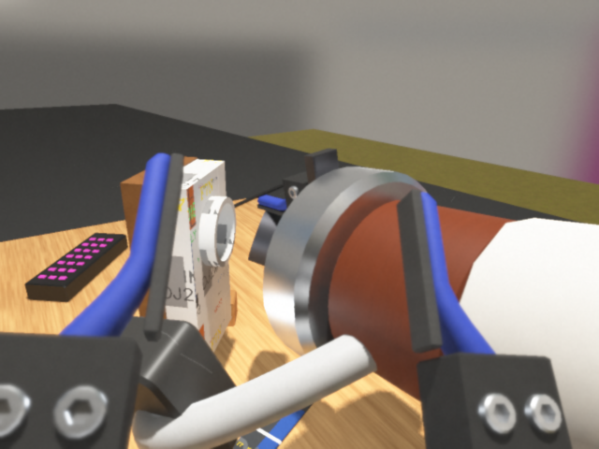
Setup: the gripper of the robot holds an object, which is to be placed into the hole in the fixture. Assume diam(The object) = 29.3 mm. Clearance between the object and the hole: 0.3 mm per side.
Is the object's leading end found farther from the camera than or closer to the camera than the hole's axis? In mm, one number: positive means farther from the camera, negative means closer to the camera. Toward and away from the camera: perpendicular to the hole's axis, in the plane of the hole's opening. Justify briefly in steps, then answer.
Leading end at [258, 232], hole at [226, 232]
Gap along the axis ≈ 18.2 mm
Pushed straight in, it lands at [223, 229]
Its miss has a component of 3.1 px closer to the camera
Scale that way ≈ 0.59 px/mm
Offset = 3.1 / 0.59 = 5.3 mm
So: -5.3
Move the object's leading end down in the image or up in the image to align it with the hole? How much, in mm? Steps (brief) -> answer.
Leading end at [258, 232], hole at [226, 232]
Gap along the axis ≈ 18.2 mm
Pushed straight in, it lands at [223, 229]
Its miss has a component of 2.2 px up in the image
Scale that way ≈ 1.96 px/mm
Offset = 2.2 / 1.96 = 1.1 mm
So: Down, 1.1 mm
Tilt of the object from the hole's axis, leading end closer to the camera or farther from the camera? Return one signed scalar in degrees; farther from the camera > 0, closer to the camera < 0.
-8
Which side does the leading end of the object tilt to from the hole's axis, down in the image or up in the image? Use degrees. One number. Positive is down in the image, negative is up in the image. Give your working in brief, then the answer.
Leading end at [258, 232]
10 mm back along its center line: [277, 239]
If it were straight, that would be at [278, 234]
The difference has a component of 5.4 px down in the image
At about 2.01 px/mm, that's 5.4 / 2.01 = 2.7 mm
Its back end leans asin(2.7 / 10) = 16° that way, so its leading end points up in the image
So: -16
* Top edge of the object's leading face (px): [268, 205]
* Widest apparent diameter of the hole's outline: 58 px
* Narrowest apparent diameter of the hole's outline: 17 px
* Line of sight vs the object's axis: 86 degrees
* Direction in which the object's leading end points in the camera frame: [-0.94, -0.35, -0.02]
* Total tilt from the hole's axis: 18 degrees
